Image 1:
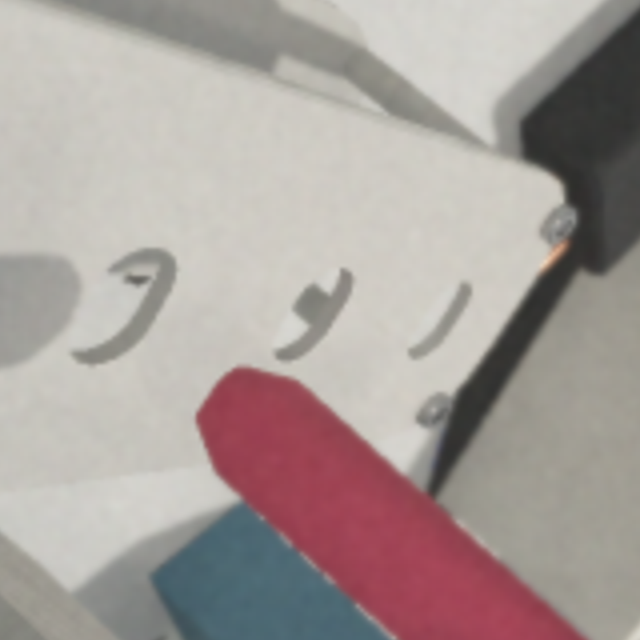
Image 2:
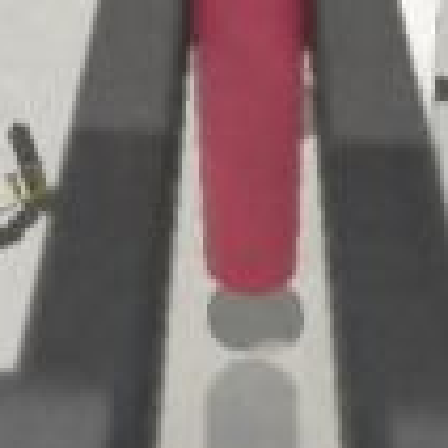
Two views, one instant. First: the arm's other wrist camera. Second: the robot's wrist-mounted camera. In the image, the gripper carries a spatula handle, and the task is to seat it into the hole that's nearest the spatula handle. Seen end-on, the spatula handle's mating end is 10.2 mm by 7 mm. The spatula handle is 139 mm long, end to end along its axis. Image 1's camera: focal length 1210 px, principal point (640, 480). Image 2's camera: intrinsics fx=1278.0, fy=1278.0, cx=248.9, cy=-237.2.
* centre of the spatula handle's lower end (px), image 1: (221, 394)

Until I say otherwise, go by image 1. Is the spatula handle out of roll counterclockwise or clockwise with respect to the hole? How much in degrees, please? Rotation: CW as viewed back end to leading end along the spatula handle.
counterclockwise, 3°
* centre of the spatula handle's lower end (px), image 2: (250, 276)
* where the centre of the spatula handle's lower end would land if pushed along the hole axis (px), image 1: (128, 310)
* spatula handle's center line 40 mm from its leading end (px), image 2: (249, 65)
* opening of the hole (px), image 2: (255, 314)
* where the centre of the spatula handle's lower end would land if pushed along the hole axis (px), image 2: (258, 309)
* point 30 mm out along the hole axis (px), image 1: (392, 550)
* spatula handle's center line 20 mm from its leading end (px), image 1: (409, 565)

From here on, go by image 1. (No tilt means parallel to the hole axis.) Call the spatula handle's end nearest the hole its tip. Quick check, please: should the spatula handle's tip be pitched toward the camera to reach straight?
No

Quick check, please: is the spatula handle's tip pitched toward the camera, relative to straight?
Yes

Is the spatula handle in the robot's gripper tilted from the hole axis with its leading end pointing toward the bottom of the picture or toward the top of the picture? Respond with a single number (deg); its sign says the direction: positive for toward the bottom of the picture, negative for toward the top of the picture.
0
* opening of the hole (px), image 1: (123, 307)

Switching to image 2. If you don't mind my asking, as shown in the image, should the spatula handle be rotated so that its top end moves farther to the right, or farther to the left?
Its top end should move 6° farther to the left.
